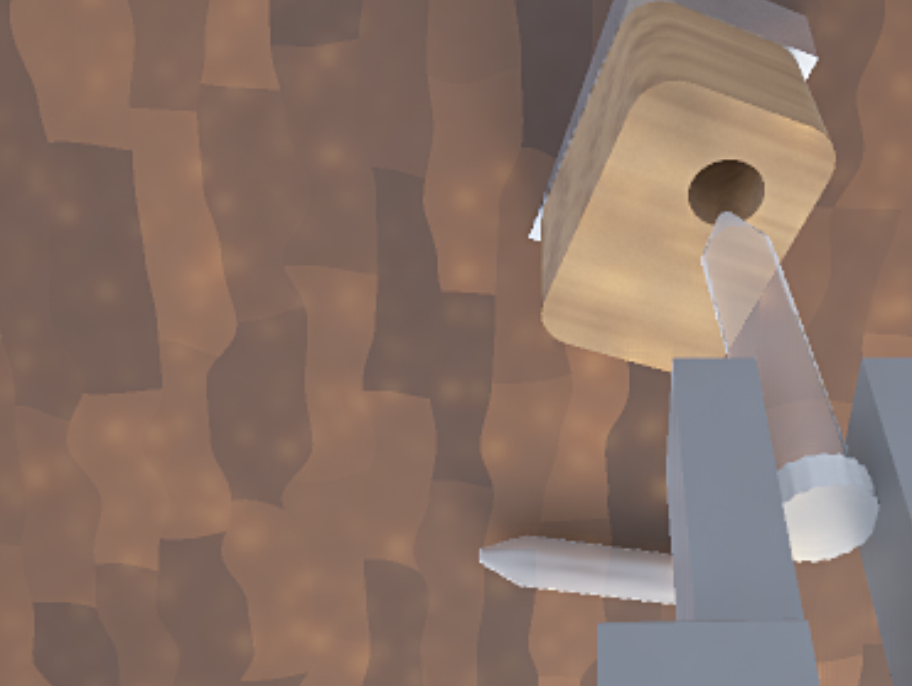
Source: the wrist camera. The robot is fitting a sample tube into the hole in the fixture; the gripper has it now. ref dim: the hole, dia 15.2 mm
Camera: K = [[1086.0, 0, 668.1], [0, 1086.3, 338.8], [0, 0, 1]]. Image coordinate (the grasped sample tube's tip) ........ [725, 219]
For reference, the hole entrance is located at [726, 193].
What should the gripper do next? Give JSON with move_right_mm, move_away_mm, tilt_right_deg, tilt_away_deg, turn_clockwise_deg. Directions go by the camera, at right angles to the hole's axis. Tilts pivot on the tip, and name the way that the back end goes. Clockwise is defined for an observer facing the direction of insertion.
{"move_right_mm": 1.3, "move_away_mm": 0.2, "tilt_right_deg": -3, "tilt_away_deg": -3, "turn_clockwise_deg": 0}
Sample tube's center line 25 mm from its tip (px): [752, 302]
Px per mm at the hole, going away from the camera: 4.3
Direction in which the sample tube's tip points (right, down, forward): [-0.14, -0.65, 0.74]
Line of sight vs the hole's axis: 33°
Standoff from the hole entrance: 8.8 mm
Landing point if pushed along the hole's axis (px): [720, 194]
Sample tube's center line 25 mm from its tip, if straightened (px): [744, 298]
